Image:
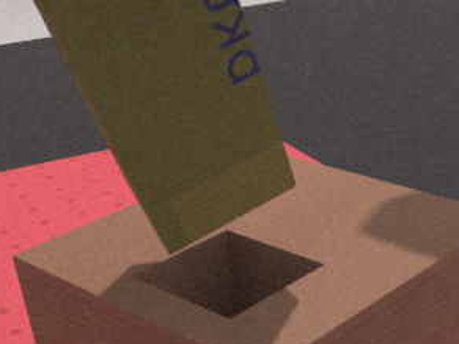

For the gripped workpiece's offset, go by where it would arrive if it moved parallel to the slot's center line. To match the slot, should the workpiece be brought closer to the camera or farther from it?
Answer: Closer
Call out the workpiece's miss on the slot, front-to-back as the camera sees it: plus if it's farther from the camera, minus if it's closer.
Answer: +3.7 mm
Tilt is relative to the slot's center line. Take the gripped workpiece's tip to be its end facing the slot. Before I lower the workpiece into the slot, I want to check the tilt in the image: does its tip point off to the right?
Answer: Yes
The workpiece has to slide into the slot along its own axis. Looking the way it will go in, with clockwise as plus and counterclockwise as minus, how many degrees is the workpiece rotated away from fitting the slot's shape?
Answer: +27°
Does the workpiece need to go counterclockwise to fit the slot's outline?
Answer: Yes
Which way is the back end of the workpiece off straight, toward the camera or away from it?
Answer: Toward the camera, by 15°.
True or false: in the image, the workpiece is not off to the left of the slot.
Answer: False
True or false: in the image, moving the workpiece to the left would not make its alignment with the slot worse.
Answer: False
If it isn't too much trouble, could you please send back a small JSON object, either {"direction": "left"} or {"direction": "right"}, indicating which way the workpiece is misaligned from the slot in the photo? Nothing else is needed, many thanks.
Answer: {"direction": "left"}
